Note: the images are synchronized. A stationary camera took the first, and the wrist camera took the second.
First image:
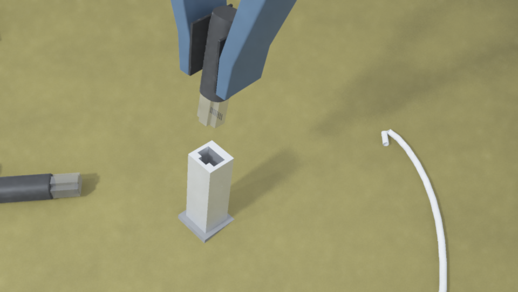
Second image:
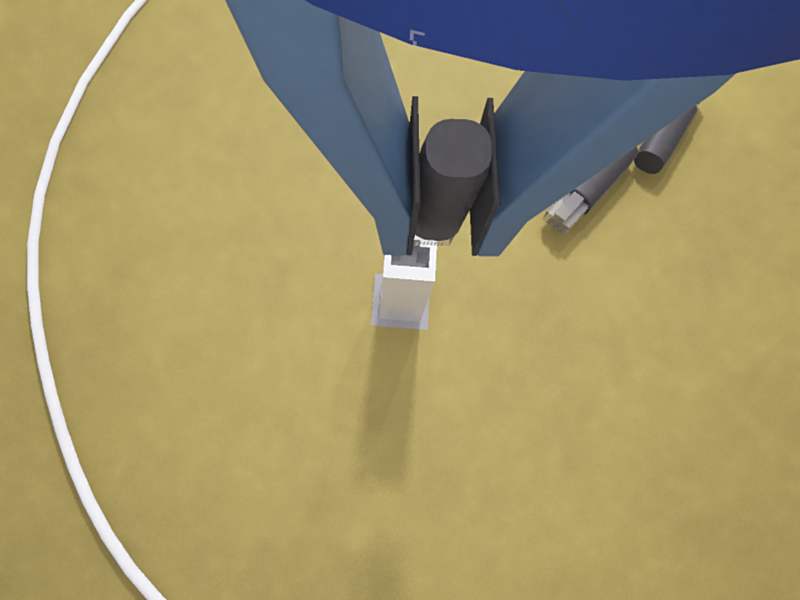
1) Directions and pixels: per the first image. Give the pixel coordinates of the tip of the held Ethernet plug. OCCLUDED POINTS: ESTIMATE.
(210, 119)
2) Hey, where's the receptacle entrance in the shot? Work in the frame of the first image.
(211, 156)
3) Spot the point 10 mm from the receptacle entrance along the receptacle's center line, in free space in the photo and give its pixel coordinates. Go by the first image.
(212, 141)
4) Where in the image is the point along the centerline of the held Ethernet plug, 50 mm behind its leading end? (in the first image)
(227, 23)
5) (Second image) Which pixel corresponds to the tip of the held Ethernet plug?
(428, 234)
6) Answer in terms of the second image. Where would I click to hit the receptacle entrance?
(410, 256)
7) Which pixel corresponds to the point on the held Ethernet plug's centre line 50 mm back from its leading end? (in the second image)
(455, 158)
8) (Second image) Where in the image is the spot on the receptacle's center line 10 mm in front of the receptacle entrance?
(413, 243)
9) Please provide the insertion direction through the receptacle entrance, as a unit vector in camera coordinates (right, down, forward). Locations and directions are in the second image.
[-0.06, 0.30, 0.95]
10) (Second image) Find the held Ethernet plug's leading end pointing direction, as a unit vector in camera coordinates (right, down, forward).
[-0.06, 0.19, 0.98]
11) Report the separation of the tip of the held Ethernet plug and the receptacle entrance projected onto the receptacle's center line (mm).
20.5 mm
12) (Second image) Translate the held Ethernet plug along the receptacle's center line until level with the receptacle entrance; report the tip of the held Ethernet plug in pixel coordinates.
(421, 261)
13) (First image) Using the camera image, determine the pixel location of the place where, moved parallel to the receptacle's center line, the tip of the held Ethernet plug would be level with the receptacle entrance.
(208, 150)
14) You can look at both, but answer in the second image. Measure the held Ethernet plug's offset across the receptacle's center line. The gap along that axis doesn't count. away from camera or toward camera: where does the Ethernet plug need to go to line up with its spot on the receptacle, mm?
away from camera, 0.9 mm
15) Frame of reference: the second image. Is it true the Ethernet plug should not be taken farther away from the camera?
No
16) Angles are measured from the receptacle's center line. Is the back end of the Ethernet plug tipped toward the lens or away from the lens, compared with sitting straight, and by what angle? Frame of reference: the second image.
Toward the lens, 7°
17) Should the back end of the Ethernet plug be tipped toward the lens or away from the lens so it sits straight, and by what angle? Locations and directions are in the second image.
Away from the lens, 7°
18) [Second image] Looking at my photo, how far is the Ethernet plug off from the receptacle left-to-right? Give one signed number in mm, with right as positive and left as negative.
+3.7 mm
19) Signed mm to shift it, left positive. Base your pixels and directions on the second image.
3.7 mm
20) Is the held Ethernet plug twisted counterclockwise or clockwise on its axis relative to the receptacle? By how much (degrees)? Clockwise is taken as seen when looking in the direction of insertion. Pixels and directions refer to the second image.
counterclockwise, 4 deg
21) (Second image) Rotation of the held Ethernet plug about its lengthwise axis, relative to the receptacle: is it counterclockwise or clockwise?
counterclockwise
